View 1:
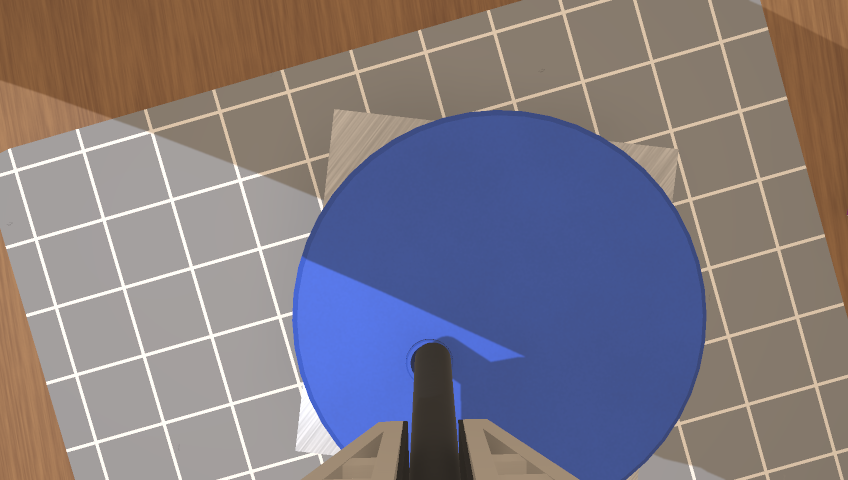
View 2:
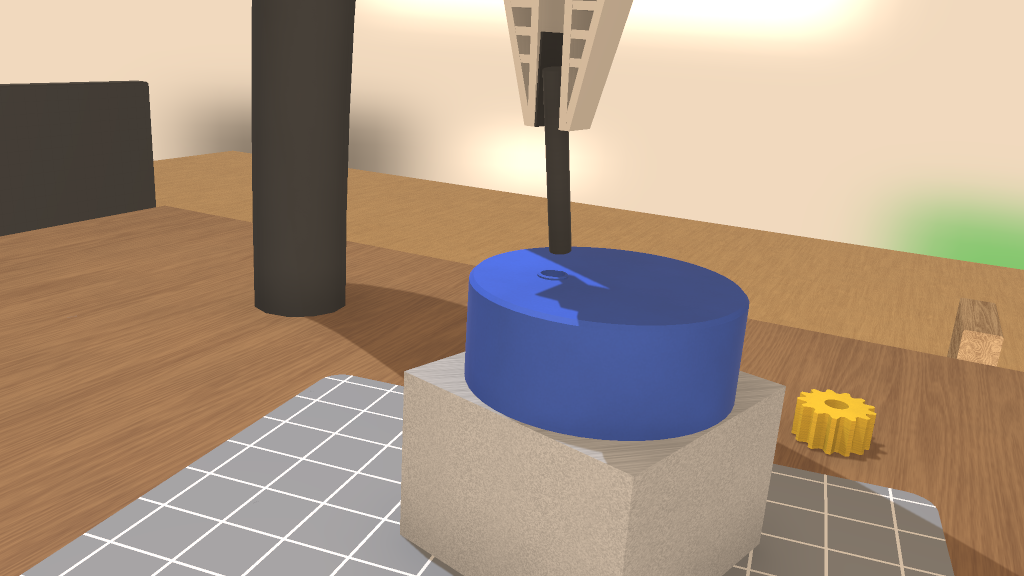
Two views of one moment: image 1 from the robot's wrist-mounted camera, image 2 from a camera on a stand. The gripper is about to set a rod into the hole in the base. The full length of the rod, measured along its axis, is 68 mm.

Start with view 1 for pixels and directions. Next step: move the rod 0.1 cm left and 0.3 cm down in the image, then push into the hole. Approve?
Not yet. Tilt the rod's tail end 11° up in the image, pivoting on its tip. Then make that move, and push it straight in.
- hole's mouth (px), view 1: (429, 363)
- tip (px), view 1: (432, 359)
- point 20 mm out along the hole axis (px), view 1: (429, 381)
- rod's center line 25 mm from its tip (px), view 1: (433, 406)
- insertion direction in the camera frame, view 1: [0.01, -0.02, 1.00]
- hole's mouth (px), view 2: (553, 273)
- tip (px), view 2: (560, 250)
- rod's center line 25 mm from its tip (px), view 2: (558, 187)
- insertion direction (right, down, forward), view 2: [-0.06, 0.96, 0.29]
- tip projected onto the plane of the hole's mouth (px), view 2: (558, 272)
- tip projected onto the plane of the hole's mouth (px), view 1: (432, 352)
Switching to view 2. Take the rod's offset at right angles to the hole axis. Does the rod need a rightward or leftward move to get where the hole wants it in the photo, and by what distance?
Leftward, 2 mm
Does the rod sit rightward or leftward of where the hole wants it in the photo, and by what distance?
Rightward, 2 mm
